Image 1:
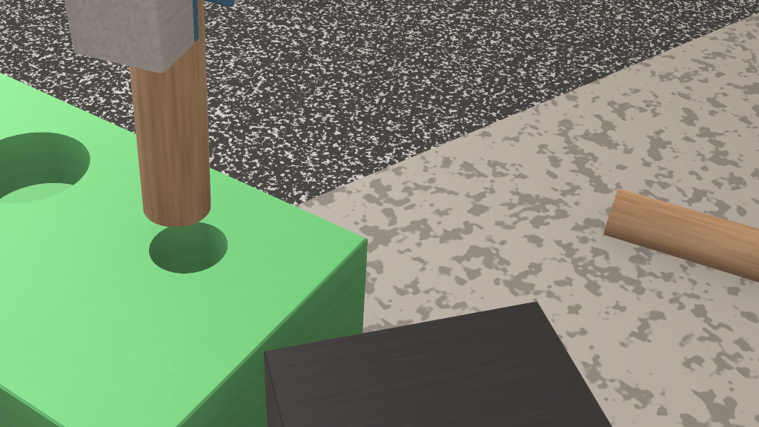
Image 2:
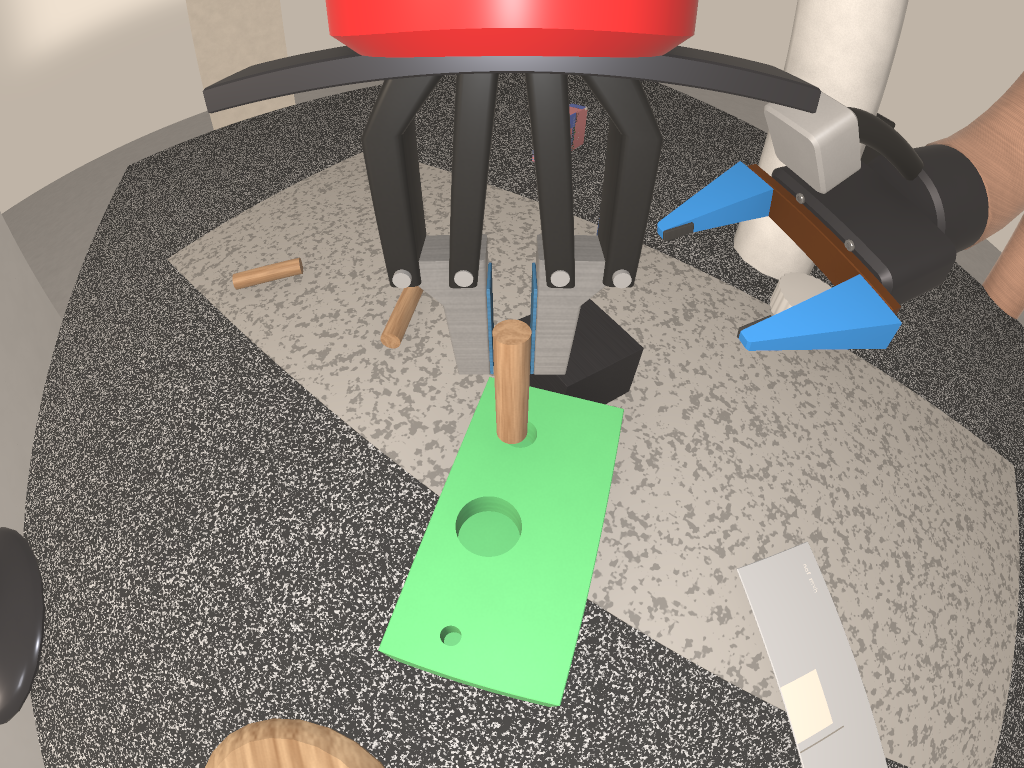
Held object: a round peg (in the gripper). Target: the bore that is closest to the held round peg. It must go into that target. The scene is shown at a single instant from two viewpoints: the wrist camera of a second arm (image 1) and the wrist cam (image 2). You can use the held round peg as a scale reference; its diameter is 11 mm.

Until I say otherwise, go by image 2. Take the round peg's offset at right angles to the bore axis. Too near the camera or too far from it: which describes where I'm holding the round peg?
Too near the camera.
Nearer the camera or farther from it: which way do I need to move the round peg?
Farther from it.
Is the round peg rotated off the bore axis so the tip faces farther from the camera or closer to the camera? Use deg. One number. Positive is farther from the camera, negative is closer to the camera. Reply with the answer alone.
-2
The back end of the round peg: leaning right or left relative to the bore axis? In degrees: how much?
2° left
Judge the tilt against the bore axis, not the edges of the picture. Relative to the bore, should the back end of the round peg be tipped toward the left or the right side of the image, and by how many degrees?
Toward the right side, 2 degrees
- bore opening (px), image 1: (188, 246)
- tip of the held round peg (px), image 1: (177, 206)
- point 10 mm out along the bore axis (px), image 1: (183, 199)
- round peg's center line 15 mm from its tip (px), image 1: (172, 129)
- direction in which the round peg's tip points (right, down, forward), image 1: [-0.09, 0.78, 0.62]
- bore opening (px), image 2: (519, 433)
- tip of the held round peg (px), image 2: (511, 431)
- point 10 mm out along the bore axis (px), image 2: (521, 417)
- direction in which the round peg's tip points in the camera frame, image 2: [0.00, 0.67, 0.74]
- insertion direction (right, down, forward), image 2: [-0.03, 0.64, 0.77]
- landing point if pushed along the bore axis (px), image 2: (511, 439)
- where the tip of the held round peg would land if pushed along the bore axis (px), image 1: (180, 231)
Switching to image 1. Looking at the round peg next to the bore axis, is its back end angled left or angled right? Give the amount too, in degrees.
3° right
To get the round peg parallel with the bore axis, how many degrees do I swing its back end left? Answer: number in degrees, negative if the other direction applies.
3
